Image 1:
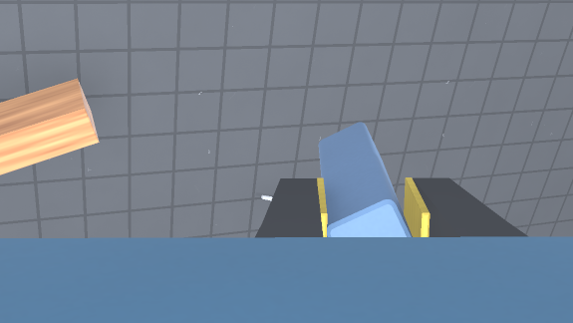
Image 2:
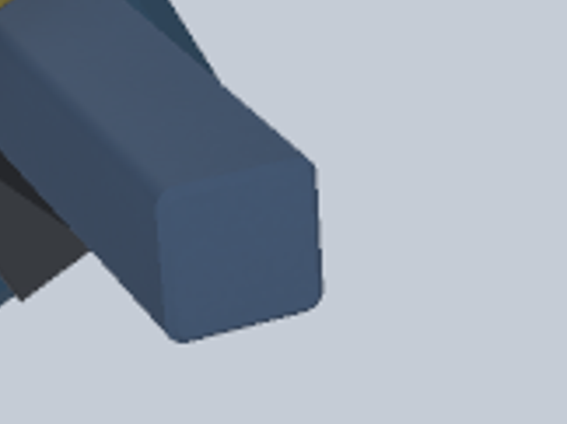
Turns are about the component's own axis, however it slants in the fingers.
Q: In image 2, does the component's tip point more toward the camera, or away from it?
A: toward
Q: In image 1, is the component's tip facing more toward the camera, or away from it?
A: away
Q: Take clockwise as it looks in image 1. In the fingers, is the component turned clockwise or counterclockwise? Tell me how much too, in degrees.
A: 26° counterclockwise
